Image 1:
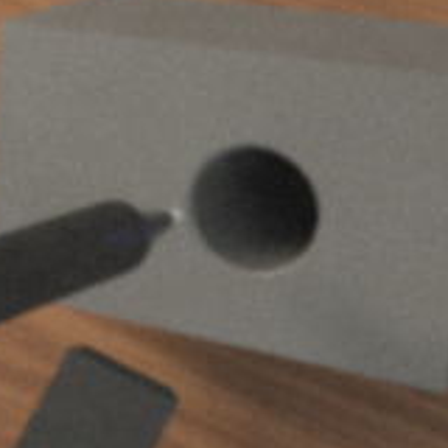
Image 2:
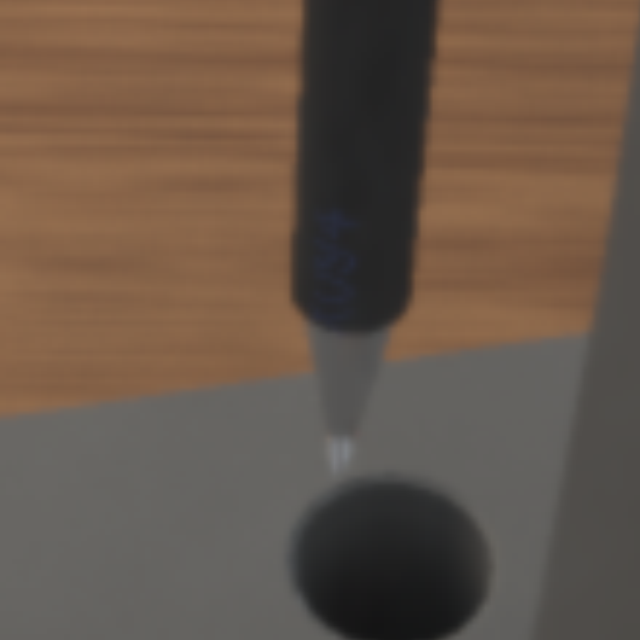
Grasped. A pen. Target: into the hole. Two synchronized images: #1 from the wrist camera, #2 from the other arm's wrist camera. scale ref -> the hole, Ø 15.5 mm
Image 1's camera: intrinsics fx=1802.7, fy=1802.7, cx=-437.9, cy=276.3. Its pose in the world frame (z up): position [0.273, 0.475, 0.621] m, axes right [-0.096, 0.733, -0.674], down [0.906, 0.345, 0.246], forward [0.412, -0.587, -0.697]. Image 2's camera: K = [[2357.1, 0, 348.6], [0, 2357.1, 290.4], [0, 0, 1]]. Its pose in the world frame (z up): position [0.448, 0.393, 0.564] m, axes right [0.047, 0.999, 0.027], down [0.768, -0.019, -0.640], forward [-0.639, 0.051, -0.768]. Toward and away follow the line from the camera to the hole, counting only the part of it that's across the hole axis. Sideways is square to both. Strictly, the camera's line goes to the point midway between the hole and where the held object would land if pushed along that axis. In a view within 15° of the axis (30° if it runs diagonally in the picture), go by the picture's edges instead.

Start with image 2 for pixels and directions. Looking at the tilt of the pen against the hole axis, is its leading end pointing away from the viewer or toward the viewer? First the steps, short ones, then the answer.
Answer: If it were straight, the pen would be seen about 36° from end-on
It's seen about 41° from end-on
Its rear end leans 41 - 36 = 5° away from the viewer, so its leading end points toward the viewer
So: toward
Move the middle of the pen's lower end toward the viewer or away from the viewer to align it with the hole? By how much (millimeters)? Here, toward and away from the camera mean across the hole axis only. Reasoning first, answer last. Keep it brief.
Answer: Image 2: leading end at (338, 469), hole at (393, 560)
Image 1: leading end at (178, 214), hole at (252, 210)
Let g be the gap along the axis, d the offset away from image 2's camera, and s the offset to the right in image 2
s ≈ -4.5 mm
In image 2 it looks 6.3 mm out along the axis: 0.55 g + 0.83 d + 0.02 s = 6.3
In image 1 it looks 7.2 mm out along the axis: 0.44 g - 0.72 d - 0.54 s = 7.2
Solving: g = 11.2 mm, d = 0.2 mm
So: toward, 0.2 mm
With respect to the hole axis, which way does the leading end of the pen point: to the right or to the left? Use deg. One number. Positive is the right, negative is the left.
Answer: -1
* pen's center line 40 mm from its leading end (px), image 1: (26, 269)
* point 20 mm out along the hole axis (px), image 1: (180, 249)
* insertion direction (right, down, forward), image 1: [0.67, -0.25, 0.70]
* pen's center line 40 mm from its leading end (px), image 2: (368, 41)
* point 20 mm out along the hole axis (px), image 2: (405, 404)
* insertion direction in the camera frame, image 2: [-0.03, 0.64, 0.77]
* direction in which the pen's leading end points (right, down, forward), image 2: [-0.05, 0.71, 0.70]
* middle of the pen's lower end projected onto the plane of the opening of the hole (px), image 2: (335, 554)
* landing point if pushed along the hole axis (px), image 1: (218, 193)
